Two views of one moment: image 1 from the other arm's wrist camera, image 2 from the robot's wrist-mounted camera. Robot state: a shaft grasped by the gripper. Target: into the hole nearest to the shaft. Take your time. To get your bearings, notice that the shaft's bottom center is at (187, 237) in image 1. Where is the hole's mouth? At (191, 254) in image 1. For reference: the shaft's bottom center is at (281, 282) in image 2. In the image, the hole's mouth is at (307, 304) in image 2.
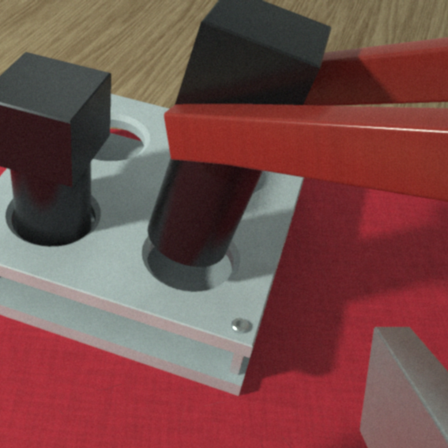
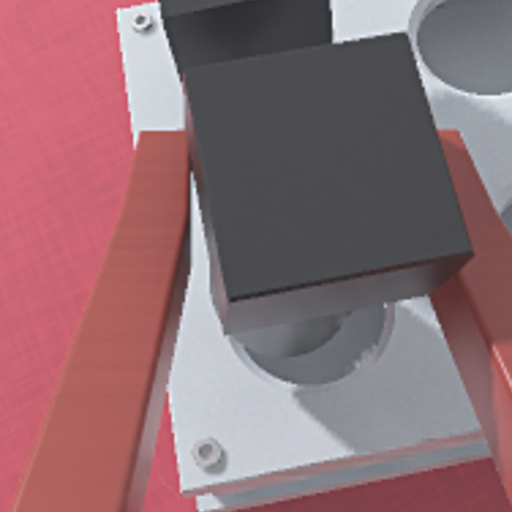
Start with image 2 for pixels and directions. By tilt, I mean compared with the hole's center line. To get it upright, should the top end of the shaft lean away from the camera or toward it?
away

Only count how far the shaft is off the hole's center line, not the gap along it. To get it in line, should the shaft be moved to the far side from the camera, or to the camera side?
To the camera side, 1.1 mm.

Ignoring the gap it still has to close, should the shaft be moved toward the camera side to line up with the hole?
Yes

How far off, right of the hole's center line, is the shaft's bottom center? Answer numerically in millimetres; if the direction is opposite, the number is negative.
-4.0

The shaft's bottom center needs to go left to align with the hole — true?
no

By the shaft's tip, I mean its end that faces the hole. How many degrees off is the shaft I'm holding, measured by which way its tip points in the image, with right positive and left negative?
-6.9°

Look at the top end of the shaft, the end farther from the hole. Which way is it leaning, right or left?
Right
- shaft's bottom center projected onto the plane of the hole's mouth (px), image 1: (183, 261)
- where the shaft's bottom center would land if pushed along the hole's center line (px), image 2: (285, 302)
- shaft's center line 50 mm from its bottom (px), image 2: (306, 206)
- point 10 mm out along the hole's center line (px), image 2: (304, 286)
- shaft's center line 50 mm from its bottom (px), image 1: (241, 100)
